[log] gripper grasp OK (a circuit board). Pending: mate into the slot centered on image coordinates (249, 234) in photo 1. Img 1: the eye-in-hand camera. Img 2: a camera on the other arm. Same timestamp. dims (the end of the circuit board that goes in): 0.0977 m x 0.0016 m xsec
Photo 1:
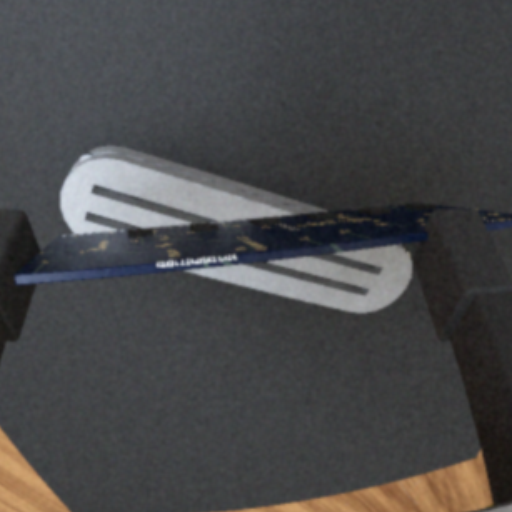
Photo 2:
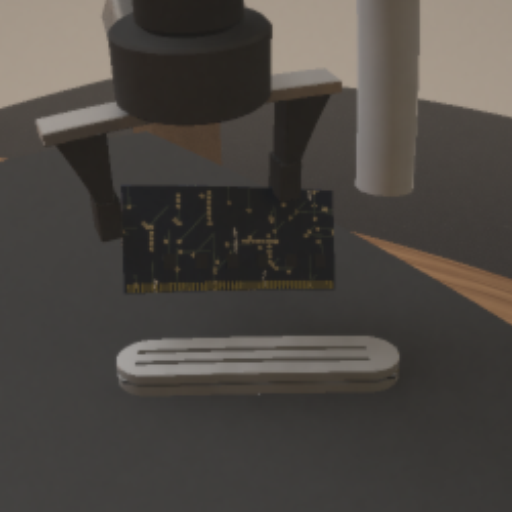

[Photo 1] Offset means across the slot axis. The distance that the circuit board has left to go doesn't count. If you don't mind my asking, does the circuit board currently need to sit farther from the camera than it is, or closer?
farther
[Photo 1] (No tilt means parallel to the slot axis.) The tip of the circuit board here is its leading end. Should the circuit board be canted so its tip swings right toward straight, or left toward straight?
Right
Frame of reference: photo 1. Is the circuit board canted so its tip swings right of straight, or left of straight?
Left
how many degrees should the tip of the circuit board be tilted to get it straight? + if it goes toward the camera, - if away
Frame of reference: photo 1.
+22°
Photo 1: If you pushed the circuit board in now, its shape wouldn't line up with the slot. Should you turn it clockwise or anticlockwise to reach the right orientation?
Turn it clockwise.
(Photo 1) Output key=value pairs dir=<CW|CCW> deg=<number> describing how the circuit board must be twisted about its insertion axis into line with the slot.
dir=CW deg=21
